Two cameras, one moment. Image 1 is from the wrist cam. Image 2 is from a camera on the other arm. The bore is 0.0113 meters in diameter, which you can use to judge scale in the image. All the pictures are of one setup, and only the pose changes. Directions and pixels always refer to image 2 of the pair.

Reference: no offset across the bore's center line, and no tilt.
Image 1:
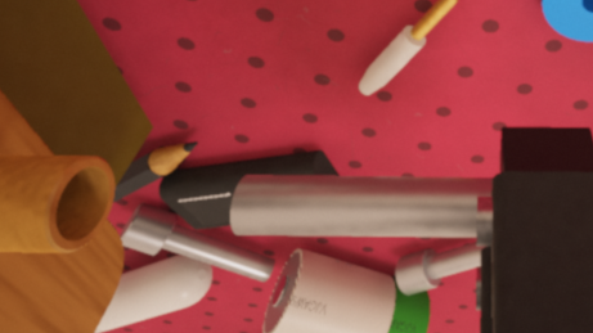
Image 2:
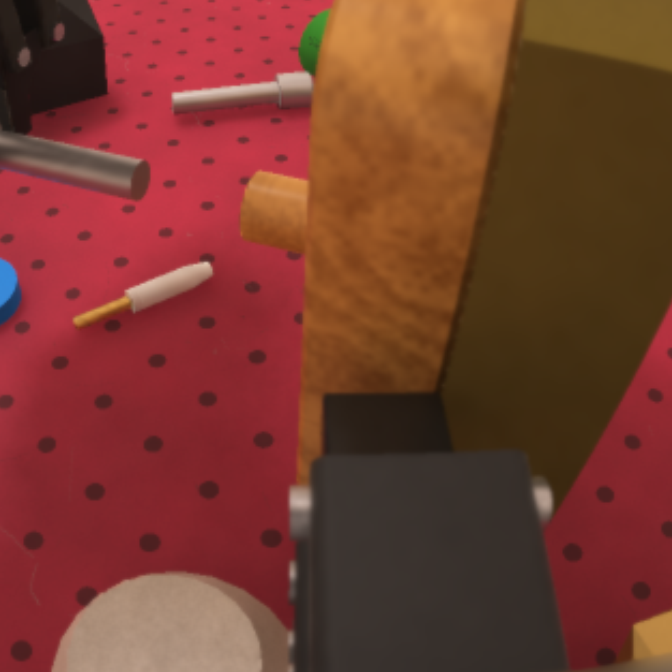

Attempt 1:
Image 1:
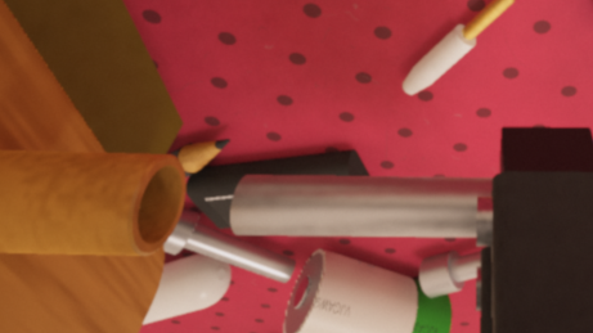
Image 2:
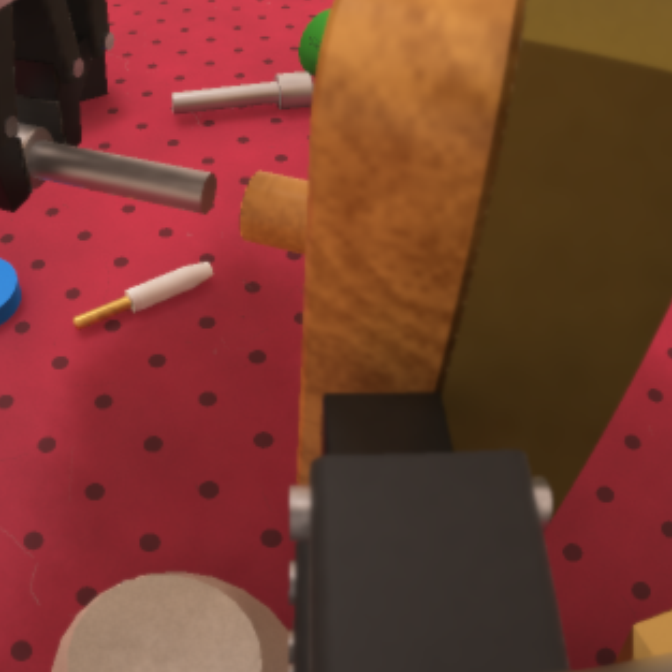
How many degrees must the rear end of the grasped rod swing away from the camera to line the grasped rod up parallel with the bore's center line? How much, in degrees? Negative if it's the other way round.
1.4
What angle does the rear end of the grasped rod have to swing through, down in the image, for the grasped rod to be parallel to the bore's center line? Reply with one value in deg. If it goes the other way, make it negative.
-1.0
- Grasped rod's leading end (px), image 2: (208, 193)
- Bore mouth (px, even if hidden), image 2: (251, 205)
